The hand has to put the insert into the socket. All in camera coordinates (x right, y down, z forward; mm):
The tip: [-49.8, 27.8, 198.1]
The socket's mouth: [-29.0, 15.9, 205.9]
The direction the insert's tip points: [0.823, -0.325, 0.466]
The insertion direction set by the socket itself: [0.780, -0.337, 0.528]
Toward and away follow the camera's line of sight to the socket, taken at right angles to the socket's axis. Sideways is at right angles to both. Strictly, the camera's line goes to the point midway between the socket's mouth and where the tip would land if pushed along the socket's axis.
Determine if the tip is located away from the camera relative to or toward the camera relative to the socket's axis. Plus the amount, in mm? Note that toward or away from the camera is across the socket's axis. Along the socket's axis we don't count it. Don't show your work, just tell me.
away, 6.0 mm
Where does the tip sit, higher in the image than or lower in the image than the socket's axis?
lower
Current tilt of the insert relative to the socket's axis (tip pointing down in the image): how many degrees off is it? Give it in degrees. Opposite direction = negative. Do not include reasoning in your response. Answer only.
2
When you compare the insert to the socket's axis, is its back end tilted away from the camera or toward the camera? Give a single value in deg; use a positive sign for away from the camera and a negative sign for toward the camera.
4
